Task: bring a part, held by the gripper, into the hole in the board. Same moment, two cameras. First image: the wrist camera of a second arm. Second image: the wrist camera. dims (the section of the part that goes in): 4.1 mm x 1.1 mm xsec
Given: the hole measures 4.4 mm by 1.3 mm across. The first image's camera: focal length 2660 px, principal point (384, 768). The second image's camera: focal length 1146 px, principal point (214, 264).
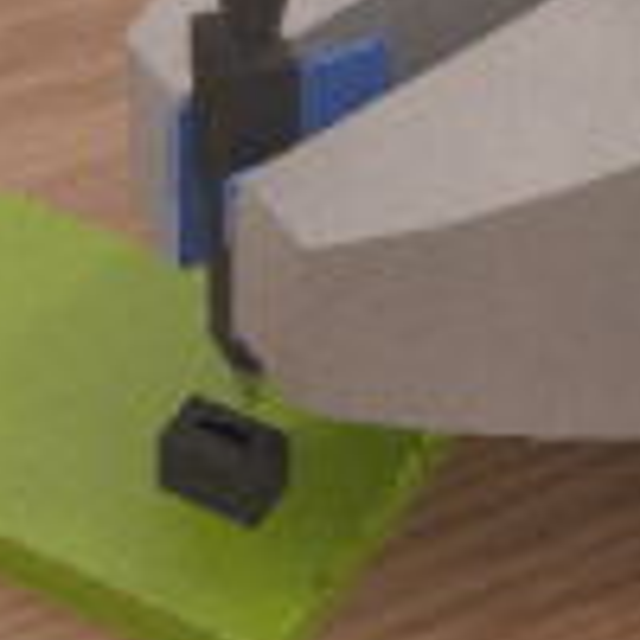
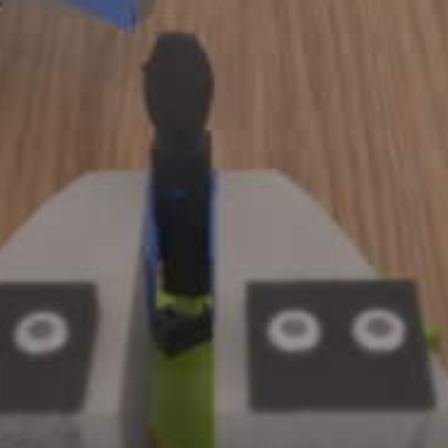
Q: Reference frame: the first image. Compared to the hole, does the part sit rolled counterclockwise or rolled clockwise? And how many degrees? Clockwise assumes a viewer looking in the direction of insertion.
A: clockwise, 39°
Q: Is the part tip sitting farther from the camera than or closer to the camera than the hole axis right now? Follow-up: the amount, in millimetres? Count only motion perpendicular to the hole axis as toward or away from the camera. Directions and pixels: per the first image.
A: farther, 2 mm
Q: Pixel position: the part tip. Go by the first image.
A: (244, 390)
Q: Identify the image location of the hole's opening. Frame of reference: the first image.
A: (225, 431)
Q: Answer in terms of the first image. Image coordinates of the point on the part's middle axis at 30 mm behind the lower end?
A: (245, 47)
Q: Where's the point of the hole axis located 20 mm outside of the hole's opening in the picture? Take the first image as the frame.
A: (231, 219)
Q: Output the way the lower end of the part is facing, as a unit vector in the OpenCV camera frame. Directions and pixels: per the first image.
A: [-0.04, 0.62, 0.79]
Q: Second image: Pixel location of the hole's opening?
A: (180, 310)
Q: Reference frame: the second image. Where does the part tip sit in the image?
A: (187, 311)
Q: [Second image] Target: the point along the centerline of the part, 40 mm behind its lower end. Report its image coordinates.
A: (178, 77)
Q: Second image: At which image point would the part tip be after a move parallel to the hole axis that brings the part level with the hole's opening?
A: (188, 321)
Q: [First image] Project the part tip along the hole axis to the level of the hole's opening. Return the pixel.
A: (244, 410)
